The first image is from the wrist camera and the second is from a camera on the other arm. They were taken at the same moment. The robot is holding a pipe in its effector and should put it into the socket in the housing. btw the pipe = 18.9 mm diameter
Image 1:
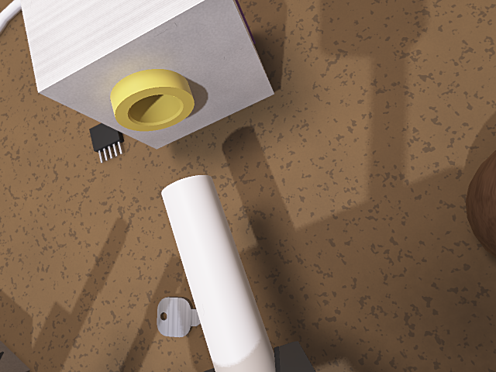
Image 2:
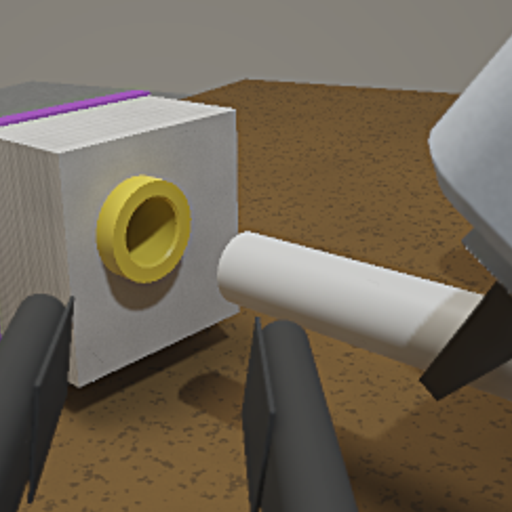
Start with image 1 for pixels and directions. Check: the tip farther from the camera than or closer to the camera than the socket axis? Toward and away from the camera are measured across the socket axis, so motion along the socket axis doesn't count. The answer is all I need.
farther
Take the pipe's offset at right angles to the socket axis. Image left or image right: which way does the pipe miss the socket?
Image right
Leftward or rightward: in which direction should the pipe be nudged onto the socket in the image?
Leftward
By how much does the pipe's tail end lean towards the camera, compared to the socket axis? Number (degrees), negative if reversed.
1
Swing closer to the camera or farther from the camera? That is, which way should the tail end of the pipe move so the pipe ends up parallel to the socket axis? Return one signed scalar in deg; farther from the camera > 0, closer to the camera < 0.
1
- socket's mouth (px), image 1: (156, 111)
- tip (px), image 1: (187, 186)
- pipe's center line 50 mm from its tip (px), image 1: (233, 326)
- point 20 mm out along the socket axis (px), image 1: (170, 158)
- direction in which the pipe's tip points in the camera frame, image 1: [-0.35, -0.90, 0.25]
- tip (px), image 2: (242, 267)
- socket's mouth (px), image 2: (153, 232)
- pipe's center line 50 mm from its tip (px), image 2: (417, 322)
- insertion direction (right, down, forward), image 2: [-0.68, -0.22, 0.70]
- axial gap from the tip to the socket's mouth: 31.6 mm
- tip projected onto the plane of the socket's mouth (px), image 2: (158, 240)
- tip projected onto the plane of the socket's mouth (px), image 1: (164, 112)
